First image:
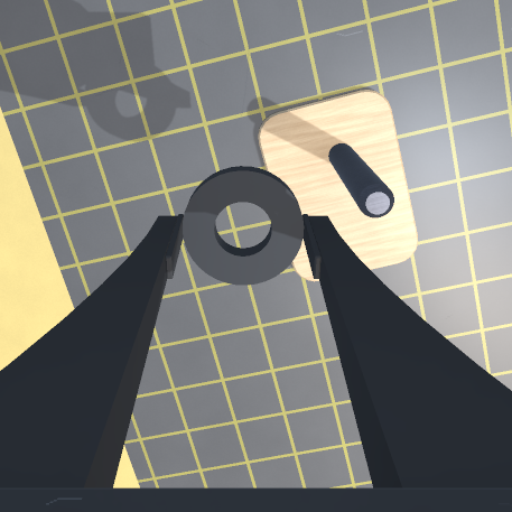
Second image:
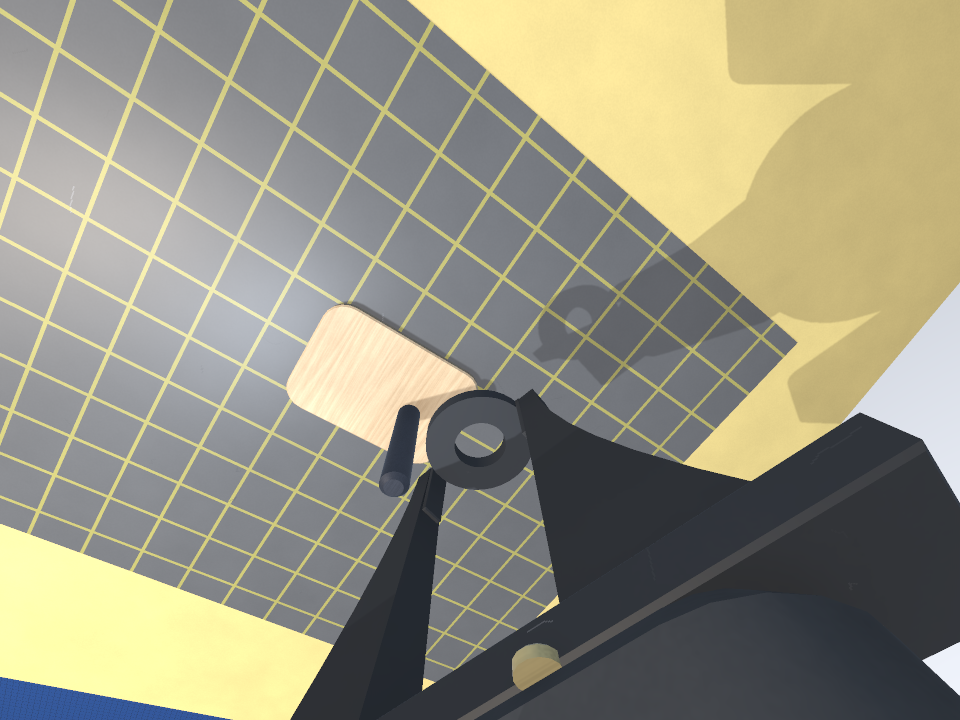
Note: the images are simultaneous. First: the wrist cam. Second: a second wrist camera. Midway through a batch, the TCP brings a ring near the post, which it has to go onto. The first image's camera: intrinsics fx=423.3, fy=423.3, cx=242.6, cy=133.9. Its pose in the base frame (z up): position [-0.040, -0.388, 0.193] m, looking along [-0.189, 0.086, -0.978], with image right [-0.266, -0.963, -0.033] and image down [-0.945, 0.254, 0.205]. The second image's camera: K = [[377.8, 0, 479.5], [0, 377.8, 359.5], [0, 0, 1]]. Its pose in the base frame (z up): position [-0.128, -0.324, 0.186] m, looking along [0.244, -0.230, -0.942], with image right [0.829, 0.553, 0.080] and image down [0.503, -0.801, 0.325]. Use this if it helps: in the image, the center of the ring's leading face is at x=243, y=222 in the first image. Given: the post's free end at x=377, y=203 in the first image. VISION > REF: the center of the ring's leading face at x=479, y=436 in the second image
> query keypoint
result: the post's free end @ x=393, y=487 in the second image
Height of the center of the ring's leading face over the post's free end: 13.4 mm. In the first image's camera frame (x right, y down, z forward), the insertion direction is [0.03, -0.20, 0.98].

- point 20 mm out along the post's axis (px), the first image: x=398, y=230
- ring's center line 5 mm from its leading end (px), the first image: x=243, y=229
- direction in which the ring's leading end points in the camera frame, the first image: [0.01, -0.18, 0.98]
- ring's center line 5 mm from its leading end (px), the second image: x=480, y=445
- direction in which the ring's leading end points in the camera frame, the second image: [-0.08, -0.35, 0.93]
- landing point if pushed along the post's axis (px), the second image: x=476, y=416
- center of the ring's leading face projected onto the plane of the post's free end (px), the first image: x=244, y=205

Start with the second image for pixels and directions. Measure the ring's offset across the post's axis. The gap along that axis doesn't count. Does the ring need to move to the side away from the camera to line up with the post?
Yes
